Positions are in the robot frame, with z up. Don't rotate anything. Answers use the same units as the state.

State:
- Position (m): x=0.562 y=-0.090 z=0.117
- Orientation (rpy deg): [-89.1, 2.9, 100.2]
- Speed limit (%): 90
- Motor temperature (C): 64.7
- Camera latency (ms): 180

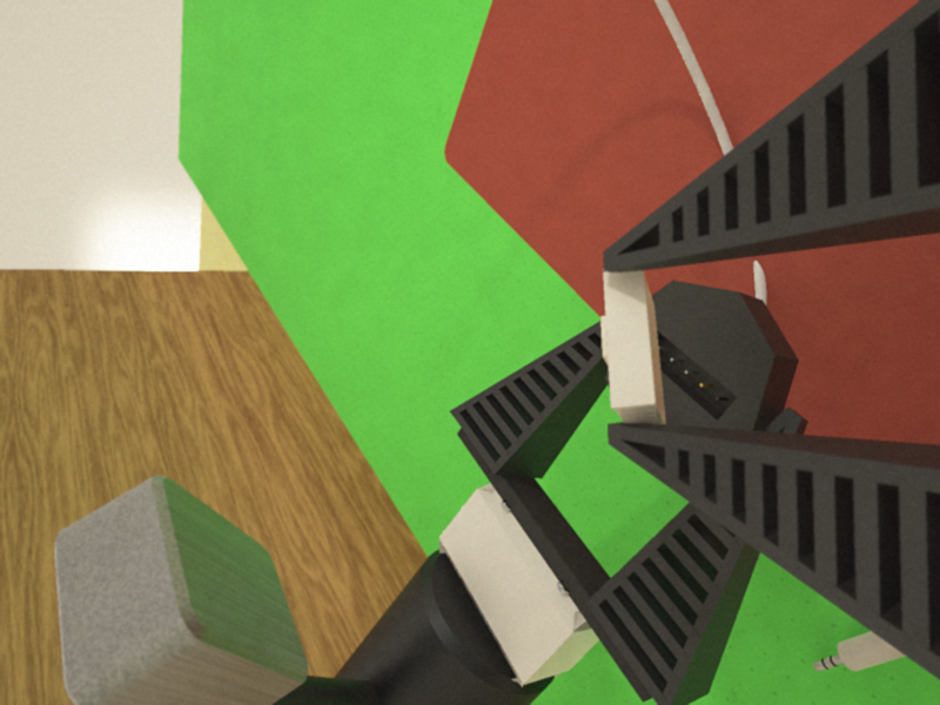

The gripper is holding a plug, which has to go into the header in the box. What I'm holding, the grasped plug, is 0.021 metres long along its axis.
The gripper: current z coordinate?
0.117

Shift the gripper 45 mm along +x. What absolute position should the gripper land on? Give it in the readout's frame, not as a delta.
x=0.607 y=-0.090 z=0.117
